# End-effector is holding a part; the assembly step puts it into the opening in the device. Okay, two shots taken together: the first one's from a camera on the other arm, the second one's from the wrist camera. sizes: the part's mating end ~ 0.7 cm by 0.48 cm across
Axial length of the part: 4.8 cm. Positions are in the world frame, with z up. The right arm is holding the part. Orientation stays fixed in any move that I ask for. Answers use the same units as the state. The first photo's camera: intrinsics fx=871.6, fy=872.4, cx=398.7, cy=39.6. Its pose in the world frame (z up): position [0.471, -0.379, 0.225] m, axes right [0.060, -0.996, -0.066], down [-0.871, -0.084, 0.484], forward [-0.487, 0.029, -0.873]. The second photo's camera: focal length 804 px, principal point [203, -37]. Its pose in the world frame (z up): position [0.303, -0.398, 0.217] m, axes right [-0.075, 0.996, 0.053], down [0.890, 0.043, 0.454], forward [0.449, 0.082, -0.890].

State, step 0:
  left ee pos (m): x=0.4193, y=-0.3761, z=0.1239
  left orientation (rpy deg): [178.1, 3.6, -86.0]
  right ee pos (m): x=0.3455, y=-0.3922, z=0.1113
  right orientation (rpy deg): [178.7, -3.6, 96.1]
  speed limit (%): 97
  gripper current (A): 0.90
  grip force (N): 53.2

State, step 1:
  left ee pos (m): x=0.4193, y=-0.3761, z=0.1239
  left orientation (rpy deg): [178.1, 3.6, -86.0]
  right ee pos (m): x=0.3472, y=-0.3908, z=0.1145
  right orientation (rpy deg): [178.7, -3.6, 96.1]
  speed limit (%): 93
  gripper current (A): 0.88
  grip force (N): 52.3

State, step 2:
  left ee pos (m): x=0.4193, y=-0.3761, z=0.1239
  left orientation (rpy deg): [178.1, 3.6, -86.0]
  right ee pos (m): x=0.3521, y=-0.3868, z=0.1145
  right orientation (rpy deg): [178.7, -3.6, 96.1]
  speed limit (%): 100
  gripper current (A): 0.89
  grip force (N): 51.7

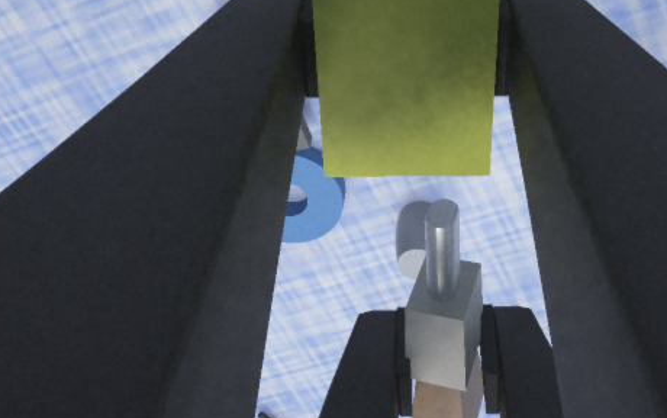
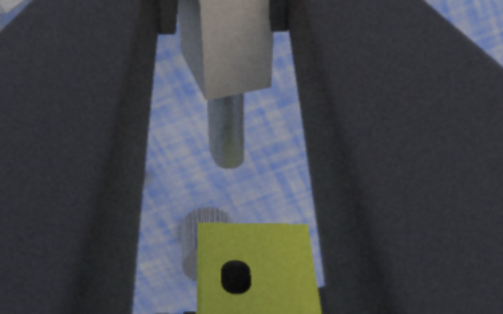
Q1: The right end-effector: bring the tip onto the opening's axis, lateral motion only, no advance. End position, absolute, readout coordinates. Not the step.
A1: x=0.3519, y=-0.3850, z=0.1160
